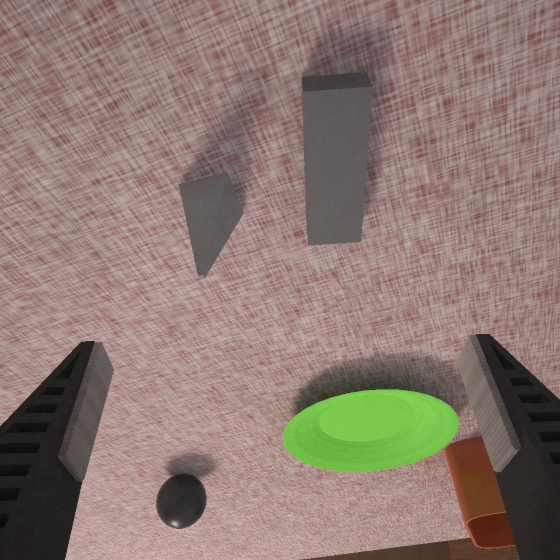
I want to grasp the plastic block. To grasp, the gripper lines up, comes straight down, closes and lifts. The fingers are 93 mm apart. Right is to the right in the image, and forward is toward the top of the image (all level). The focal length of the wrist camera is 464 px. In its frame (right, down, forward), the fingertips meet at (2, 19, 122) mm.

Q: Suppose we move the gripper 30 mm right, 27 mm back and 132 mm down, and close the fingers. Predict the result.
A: The fingers miss it, and close on air.
